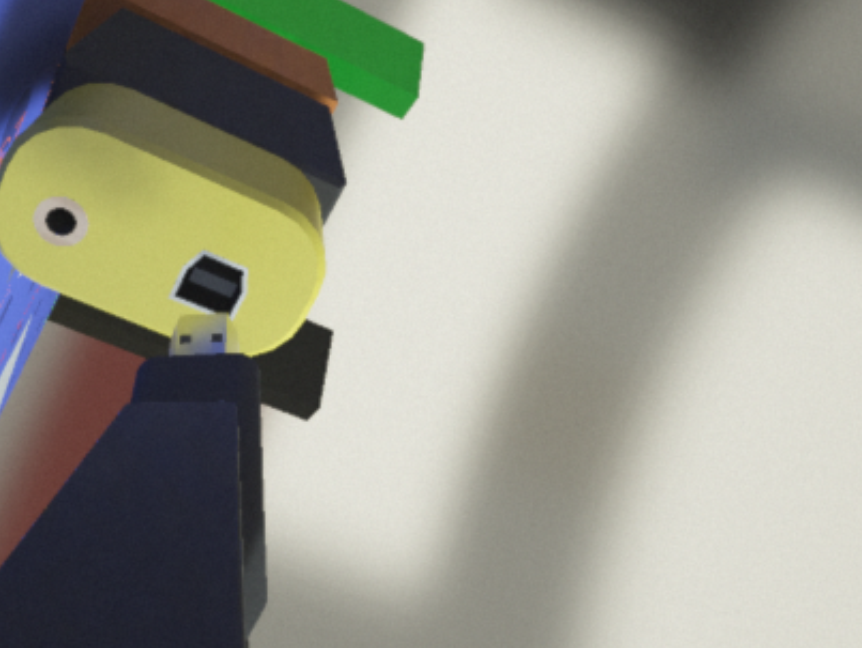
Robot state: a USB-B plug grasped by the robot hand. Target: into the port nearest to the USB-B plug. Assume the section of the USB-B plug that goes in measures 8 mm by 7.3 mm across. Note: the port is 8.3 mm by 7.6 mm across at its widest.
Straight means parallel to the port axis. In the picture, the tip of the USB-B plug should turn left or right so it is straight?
right
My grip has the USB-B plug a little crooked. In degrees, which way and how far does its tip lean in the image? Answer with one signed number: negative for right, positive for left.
2°
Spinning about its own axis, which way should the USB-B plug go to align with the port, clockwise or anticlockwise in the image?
It should go clockwise.
